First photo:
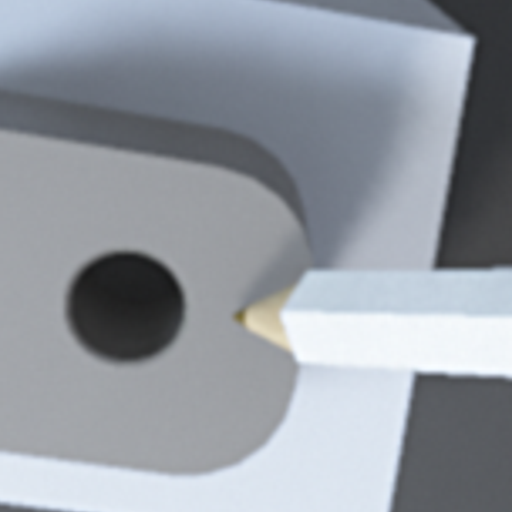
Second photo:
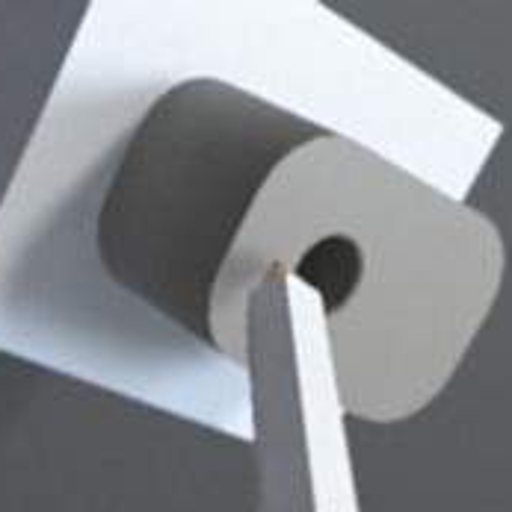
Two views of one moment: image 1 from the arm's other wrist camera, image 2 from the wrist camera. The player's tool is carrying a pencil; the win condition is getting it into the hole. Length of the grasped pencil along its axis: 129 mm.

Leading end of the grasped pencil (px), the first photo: (236, 316)
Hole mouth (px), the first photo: (127, 307)
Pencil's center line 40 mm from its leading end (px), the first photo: (472, 323)
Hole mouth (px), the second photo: (327, 278)
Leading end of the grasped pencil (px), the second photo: (276, 263)
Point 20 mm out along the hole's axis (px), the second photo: (419, 331)
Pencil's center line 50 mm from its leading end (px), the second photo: (296, 433)
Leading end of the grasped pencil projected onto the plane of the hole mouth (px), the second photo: (270, 259)
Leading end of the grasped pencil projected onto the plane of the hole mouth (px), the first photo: (237, 313)
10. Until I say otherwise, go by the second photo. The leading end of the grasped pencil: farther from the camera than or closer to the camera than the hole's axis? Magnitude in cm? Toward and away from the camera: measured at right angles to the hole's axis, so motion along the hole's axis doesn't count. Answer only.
Closer, 1.07 cm
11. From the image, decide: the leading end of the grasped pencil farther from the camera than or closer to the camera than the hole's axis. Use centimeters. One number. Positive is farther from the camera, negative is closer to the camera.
-1.07
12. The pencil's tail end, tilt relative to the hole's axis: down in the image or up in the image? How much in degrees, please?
Down, 16°
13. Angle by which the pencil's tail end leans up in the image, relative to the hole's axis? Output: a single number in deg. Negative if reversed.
-16
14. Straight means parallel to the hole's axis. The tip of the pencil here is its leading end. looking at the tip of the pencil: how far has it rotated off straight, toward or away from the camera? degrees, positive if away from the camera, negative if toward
+29°
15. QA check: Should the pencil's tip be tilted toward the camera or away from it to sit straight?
The tip should be tilted 29° toward the camera.
